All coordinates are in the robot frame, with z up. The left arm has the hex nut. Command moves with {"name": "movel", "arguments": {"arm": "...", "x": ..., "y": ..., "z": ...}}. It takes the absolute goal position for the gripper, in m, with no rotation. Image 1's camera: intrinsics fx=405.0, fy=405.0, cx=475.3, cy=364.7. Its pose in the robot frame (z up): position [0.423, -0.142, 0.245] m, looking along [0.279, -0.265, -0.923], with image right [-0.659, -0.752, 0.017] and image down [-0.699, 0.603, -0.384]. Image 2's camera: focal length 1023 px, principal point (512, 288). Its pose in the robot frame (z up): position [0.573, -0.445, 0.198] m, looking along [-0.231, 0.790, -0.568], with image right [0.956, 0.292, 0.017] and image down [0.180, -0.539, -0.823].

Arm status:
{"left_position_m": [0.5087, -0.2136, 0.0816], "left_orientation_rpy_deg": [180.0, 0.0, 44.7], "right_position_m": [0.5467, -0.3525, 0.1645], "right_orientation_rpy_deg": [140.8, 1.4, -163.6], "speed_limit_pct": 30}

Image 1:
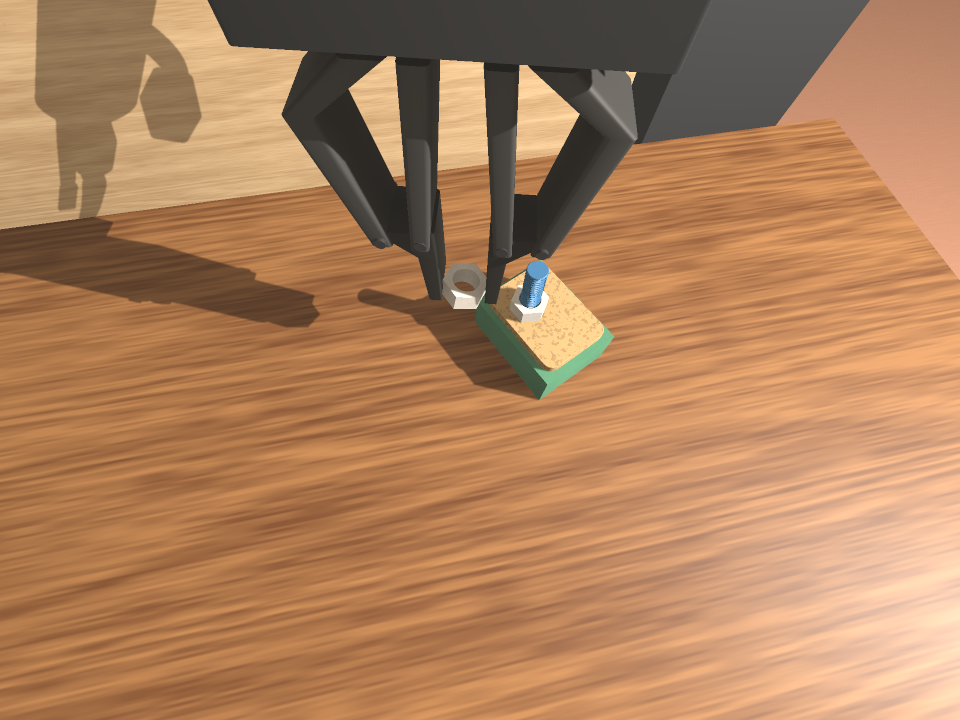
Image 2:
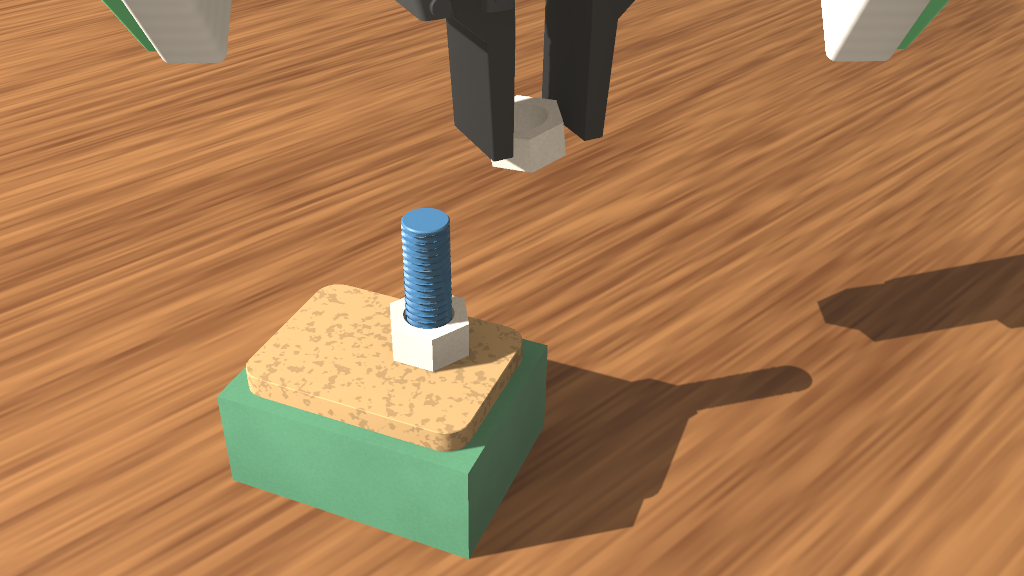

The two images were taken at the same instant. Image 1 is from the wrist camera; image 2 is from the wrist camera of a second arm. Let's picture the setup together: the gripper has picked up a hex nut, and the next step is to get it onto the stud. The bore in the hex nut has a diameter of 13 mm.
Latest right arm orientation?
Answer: [140.8, 1.4, -163.6]

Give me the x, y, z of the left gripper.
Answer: [0.5087, -0.2136, 0.0816]

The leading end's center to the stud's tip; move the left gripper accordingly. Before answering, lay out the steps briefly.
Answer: Now at [0.5087, -0.2136, 0.0816]
Move by [-0.0136, -0.0388, -0.0019]
x: 0.5087 - 0.0136 = 0.4951
y: -0.2136 - 0.0388 = -0.2524
z: 0.0816 - 0.0019 = 0.0797
=> {"name": "movel", "arguments": {"arm": "left", "x": 0.4951, "y": -0.2524, "z": 0.0797}}
